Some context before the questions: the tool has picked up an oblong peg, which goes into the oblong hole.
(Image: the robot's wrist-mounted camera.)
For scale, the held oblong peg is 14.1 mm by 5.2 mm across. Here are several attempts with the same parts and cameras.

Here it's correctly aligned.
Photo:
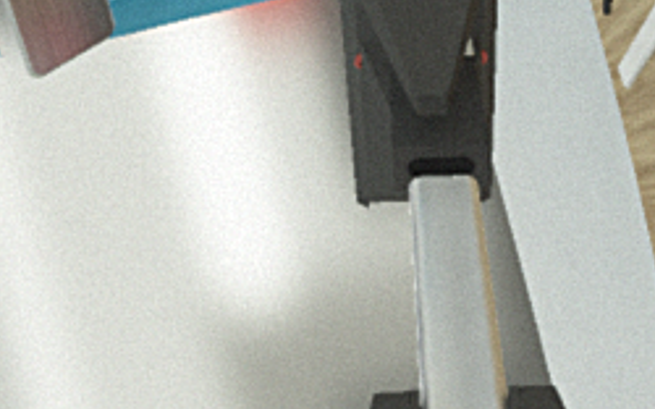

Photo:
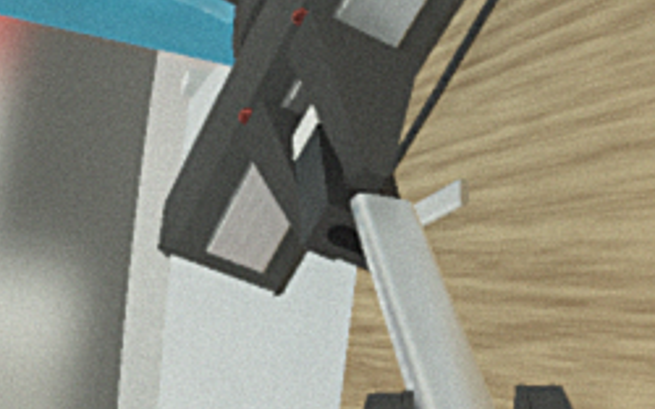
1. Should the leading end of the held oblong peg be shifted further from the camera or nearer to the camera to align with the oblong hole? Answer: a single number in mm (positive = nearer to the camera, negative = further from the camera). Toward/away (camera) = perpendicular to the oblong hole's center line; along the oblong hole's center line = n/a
-7.9

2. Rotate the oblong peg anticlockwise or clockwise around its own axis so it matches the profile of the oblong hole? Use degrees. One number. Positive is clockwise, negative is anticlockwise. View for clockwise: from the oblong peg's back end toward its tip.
12

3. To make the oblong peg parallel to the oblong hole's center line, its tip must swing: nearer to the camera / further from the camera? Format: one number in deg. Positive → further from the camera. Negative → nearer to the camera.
3

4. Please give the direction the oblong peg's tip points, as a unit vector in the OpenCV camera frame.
[-0.21, -0.66, 0.72]

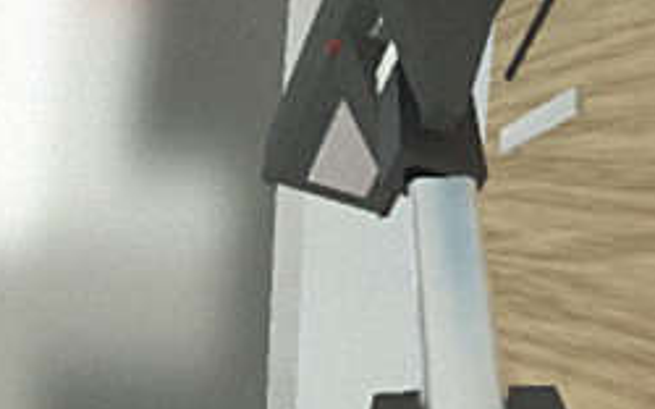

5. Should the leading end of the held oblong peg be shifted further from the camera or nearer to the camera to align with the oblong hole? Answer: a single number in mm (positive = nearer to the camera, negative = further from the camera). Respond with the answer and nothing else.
-3.3

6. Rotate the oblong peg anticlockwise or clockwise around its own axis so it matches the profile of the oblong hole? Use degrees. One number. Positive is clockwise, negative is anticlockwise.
25

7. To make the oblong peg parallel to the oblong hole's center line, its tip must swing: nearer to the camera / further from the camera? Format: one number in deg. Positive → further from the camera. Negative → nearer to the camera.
0

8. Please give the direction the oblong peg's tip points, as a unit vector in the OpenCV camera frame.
[-0.03, -0.73, 0.69]

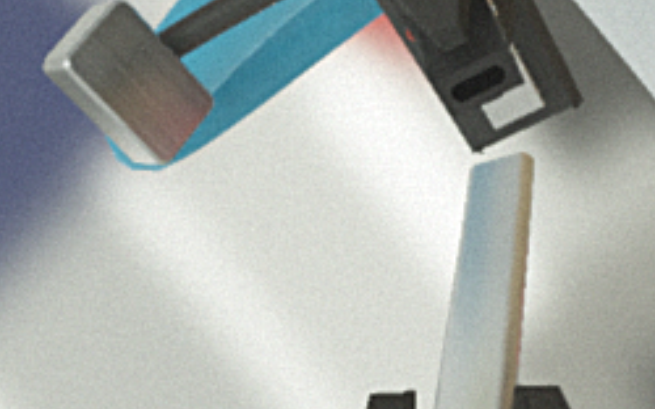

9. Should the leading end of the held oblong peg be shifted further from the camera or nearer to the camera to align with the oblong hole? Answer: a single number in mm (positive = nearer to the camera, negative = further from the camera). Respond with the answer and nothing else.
-4.4

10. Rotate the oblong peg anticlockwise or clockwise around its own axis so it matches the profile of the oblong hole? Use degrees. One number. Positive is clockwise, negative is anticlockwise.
-2

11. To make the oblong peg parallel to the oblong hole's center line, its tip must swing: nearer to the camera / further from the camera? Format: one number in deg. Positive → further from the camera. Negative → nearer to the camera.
3

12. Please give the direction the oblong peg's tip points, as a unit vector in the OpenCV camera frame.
[0.15, -0.79, 0.60]

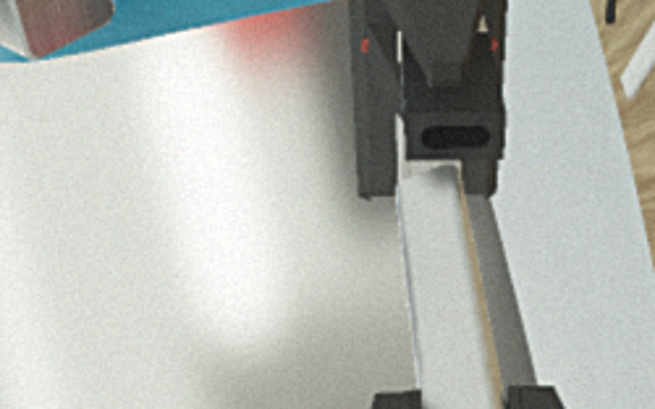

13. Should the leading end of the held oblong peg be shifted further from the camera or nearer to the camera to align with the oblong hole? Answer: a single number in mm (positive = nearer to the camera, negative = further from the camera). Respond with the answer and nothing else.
7.4

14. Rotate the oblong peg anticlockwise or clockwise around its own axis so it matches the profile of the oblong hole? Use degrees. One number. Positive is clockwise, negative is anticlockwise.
24

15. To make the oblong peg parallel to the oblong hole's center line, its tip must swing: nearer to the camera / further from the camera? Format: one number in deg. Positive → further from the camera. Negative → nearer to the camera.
4

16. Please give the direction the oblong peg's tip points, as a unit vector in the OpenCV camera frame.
[-0.08, -0.75, 0.66]

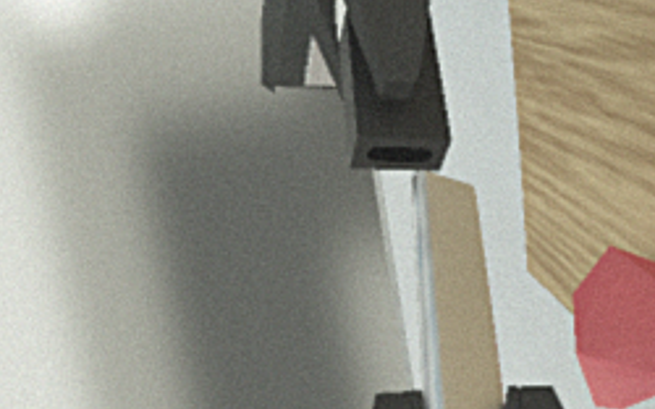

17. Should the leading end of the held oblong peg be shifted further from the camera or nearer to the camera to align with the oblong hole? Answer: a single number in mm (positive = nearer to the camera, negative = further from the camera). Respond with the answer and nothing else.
-2.6

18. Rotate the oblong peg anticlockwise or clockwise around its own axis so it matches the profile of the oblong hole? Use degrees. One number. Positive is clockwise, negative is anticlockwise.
-10

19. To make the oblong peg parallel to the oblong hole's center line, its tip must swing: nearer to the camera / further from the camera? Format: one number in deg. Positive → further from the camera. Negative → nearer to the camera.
-19

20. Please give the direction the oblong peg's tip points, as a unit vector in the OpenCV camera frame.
[-0.03, -0.73, 0.68]

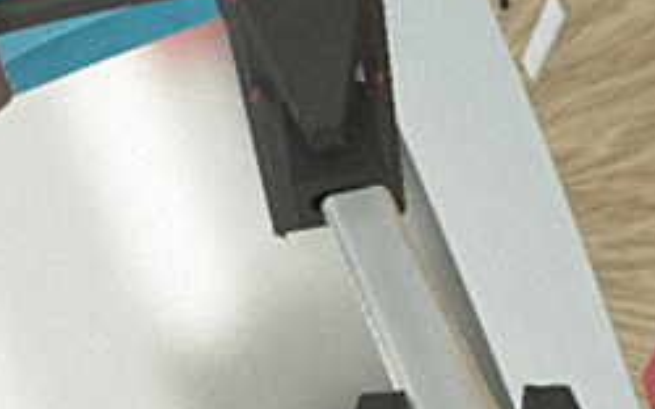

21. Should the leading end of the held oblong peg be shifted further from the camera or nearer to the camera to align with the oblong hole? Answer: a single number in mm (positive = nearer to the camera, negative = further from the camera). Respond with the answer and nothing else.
-3.5

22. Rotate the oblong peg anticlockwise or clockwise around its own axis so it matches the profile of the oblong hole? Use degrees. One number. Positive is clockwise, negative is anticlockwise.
-3

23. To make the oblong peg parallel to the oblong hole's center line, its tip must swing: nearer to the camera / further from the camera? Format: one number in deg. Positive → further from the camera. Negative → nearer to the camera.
0

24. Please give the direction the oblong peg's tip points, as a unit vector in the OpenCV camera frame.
[-0.30, -0.68, 0.67]

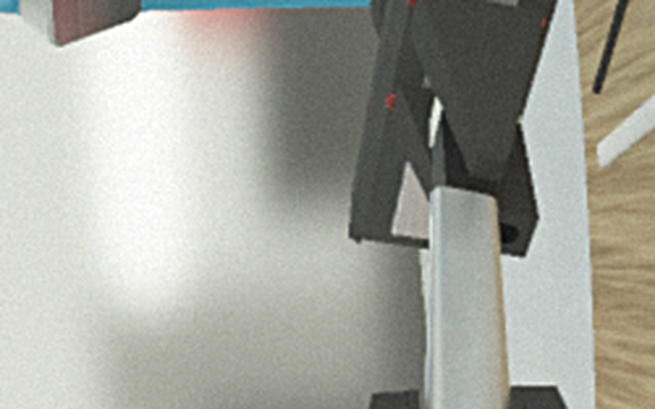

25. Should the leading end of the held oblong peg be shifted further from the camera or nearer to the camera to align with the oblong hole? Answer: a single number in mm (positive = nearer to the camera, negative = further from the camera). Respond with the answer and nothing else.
-8.9

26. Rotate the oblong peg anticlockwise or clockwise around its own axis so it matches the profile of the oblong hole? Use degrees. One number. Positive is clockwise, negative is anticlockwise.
-1

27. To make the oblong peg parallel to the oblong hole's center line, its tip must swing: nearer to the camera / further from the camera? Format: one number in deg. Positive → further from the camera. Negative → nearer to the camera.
-2

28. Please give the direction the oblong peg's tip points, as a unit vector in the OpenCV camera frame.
[0.04, -0.68, 0.73]
